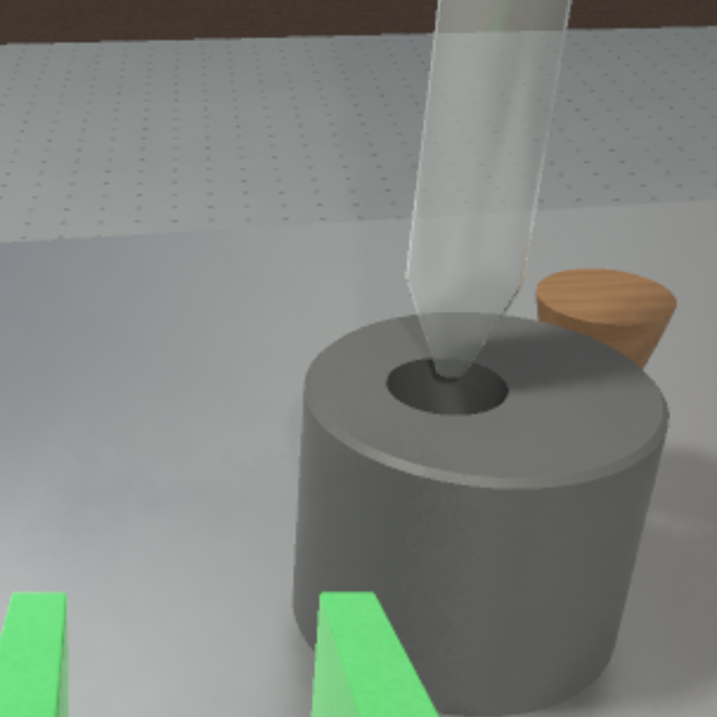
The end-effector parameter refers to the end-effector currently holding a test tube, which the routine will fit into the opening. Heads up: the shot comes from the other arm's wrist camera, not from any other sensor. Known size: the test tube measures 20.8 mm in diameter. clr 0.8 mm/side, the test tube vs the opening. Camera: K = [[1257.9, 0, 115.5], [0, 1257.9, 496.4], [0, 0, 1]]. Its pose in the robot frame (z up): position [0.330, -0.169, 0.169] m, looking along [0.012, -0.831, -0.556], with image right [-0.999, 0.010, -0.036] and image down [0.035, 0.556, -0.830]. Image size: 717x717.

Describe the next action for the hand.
Shift the test tube 5.3 mm toward the viewer. Then slide it straight in.
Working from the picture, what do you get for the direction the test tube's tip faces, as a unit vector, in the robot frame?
[0.02, 0.03, -1.00]
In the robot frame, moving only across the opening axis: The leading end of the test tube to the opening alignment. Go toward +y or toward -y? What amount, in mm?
5.0 mm +y
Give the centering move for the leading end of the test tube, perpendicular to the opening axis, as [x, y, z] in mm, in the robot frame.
[1.8, 5.0, 0.0]
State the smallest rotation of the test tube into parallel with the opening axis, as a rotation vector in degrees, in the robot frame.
[-2, 1, 0]
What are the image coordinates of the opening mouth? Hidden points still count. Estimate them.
(446, 385)
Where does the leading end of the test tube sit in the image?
(450, 371)
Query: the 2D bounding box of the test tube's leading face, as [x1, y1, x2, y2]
[436, 365, 464, 377]
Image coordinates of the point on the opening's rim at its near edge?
(443, 414)
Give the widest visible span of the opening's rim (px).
122
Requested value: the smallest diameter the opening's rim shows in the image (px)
57
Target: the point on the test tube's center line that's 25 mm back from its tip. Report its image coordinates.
(468, 247)
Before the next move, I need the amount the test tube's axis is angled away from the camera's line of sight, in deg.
64
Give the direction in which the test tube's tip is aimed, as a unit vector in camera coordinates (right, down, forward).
[0.01, 0.85, 0.53]
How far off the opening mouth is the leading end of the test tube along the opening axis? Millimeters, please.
0.2 mm
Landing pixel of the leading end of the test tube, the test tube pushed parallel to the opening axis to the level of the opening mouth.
(450, 372)
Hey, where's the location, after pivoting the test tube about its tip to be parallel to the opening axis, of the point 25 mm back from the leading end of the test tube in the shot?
(466, 248)
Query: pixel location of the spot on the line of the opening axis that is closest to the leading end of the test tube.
(446, 384)
